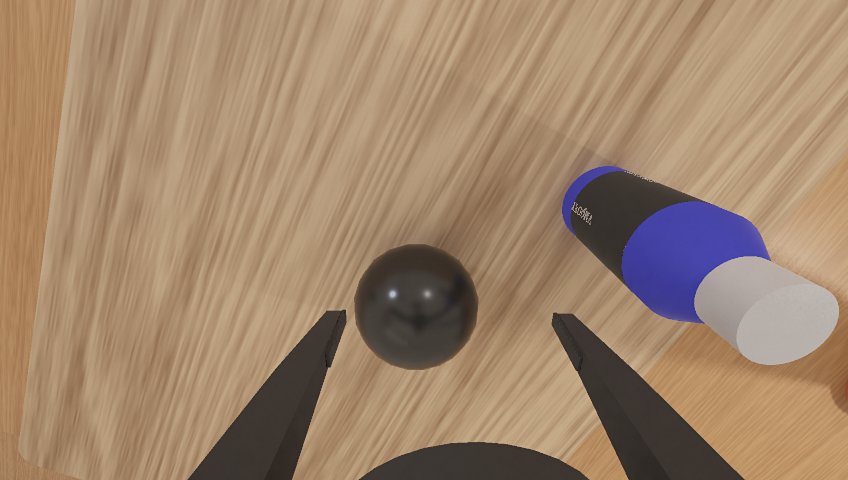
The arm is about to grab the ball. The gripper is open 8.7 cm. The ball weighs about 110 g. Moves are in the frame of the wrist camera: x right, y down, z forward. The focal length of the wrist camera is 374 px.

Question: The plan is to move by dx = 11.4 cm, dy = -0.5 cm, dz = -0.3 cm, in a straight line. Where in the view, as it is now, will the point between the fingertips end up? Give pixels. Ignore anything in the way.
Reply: (723, 306)

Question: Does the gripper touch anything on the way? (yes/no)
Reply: yes

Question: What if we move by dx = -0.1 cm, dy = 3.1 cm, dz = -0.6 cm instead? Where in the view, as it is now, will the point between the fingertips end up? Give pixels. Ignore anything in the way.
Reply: (447, 394)

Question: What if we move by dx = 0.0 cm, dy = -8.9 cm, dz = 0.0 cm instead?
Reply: (449, 105)

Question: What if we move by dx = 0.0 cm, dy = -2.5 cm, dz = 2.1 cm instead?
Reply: (446, 255)

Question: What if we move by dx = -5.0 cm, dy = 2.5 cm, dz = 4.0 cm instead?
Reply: (350, 347)

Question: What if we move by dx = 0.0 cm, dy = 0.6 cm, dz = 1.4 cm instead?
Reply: (447, 324)

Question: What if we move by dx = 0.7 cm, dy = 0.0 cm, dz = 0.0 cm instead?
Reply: (465, 316)

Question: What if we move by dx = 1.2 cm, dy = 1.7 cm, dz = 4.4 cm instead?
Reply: (465, 331)
